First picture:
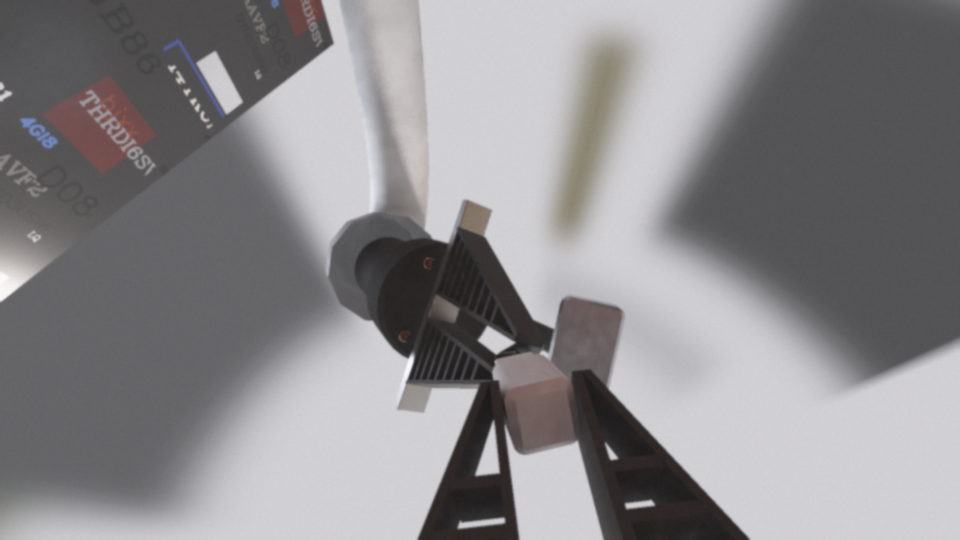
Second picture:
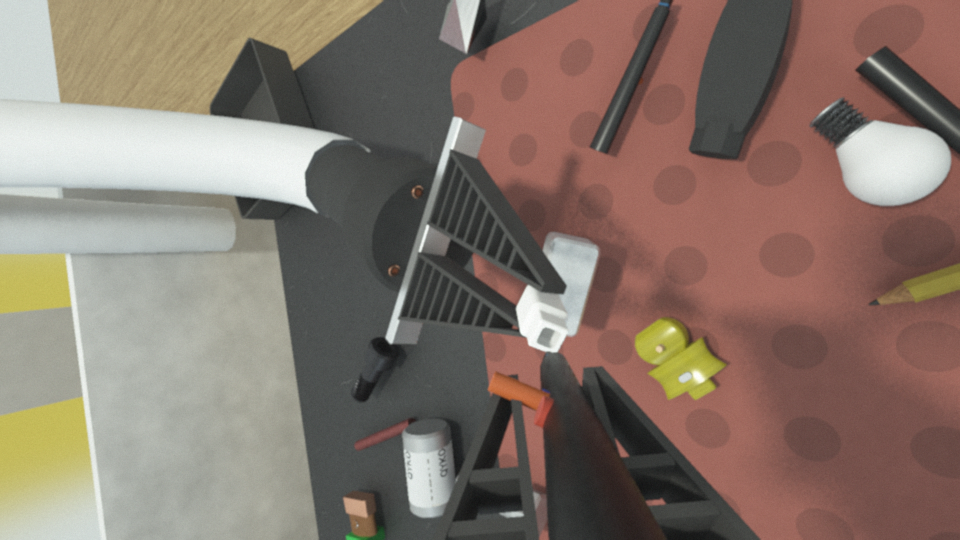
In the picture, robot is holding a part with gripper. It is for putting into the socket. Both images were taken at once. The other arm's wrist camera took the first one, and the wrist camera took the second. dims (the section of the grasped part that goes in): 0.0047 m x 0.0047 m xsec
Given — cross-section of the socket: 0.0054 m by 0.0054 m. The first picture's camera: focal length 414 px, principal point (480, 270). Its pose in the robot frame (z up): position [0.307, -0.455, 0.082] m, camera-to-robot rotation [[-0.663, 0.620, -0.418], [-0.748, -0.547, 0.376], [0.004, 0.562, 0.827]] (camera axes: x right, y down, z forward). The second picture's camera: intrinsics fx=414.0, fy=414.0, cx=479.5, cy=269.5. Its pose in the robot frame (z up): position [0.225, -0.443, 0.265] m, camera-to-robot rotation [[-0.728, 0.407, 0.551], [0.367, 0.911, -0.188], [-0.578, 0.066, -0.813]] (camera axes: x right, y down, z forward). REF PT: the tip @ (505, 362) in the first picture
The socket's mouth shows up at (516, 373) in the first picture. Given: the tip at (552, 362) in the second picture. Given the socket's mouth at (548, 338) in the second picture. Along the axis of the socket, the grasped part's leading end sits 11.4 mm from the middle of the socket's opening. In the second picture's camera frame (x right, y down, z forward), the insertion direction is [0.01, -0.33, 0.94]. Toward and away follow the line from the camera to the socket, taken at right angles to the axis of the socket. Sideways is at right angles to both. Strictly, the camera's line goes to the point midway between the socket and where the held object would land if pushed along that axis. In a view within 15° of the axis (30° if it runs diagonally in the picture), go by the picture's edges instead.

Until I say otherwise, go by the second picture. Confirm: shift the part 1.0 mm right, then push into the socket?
Not yet. Tilt the part's rear end 20° farther from the camera, pivoting on its tip. Turn it 3° clockwise, as seen from its rear end. Then make that move, and guide it straight in.
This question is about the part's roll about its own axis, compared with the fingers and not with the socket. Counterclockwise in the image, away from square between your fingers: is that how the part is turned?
No
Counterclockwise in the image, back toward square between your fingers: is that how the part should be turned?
Yes
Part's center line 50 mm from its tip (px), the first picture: (525, 349)
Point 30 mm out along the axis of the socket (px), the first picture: (497, 342)
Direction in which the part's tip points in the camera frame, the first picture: [-0.20, -0.12, -0.97]
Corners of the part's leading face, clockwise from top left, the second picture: (546, 349), (565, 357), (557, 375), (539, 367)
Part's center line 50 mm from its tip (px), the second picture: (578, 458)
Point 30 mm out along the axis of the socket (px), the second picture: (572, 413)
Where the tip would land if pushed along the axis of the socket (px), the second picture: (545, 339)
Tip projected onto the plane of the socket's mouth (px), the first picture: (514, 377)
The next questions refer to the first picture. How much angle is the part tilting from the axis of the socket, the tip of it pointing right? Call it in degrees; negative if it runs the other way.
-10
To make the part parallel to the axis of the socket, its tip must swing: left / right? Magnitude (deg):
Right, 10°
